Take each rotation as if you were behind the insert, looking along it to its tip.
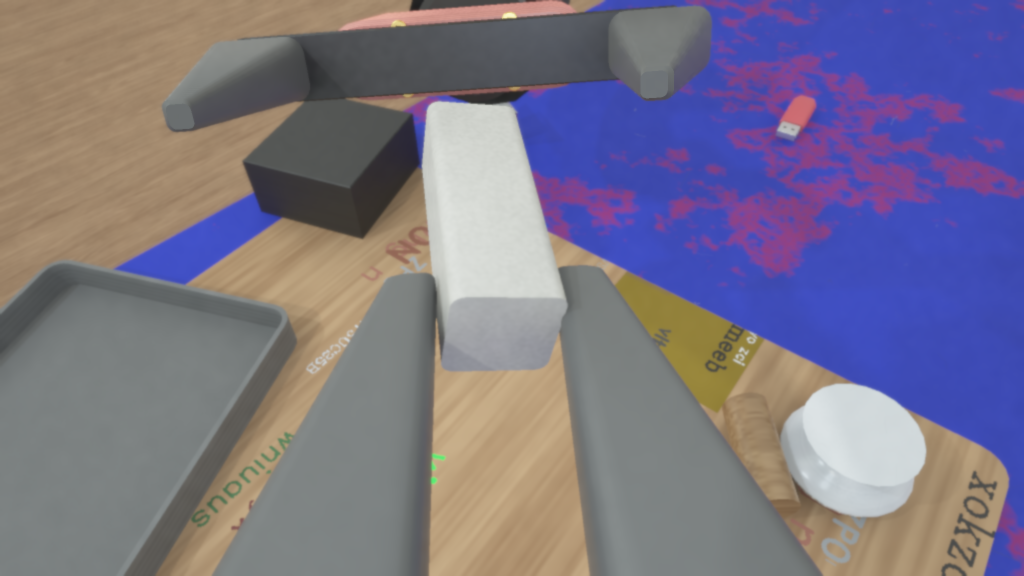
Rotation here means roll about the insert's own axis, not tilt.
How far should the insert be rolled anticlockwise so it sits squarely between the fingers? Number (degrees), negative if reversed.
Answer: 11
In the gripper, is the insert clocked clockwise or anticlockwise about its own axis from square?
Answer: clockwise
